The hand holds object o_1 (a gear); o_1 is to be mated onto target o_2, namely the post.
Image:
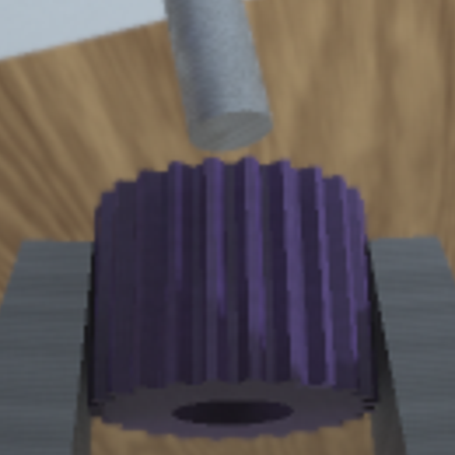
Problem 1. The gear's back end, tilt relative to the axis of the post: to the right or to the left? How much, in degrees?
Left, 10°
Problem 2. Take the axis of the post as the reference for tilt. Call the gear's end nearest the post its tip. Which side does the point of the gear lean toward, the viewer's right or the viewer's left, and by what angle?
The viewer's right, 10°
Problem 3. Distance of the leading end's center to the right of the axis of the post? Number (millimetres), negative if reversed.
-2
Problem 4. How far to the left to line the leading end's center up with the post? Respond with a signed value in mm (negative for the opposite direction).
-2
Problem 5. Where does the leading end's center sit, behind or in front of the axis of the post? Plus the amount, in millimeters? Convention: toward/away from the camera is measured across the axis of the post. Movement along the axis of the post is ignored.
In front, 6 mm
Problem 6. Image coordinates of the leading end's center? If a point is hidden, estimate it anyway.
(229, 212)
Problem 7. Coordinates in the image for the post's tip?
(231, 131)
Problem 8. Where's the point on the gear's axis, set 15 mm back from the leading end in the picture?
(232, 377)
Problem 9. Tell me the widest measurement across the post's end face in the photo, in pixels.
85 px
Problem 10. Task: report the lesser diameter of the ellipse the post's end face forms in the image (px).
37 px
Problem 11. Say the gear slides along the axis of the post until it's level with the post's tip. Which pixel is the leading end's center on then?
(207, 105)
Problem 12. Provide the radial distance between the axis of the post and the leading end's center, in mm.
7 mm
